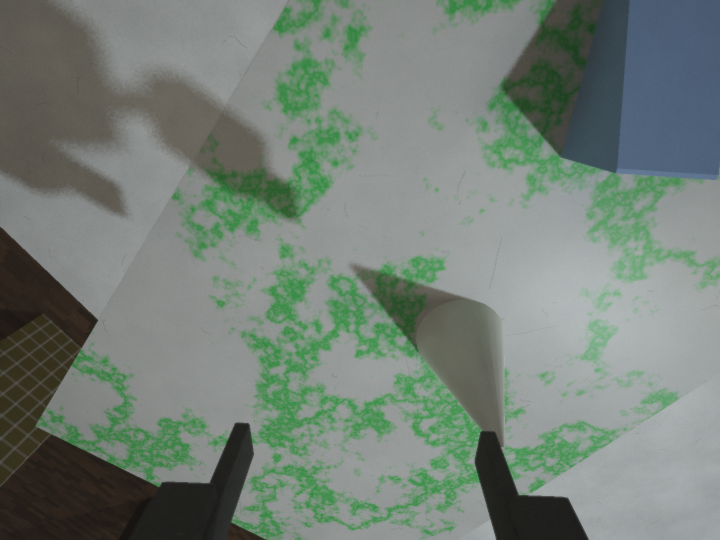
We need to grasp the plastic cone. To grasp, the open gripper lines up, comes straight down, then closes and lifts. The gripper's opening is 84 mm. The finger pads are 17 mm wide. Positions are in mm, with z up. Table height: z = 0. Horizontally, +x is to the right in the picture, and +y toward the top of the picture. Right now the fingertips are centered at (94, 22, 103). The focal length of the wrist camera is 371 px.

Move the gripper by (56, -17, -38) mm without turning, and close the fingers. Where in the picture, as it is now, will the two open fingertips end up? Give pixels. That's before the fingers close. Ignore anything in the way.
(393, 400) and (568, 406)

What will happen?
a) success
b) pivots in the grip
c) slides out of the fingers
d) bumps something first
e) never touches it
a

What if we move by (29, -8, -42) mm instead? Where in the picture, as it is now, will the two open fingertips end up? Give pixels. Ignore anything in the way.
(339, 380) and (513, 386)

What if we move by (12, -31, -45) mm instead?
(307, 411) and (469, 416)

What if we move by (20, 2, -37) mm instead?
(319, 369) and (501, 375)

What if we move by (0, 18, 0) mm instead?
(245, 400) and (481, 408)
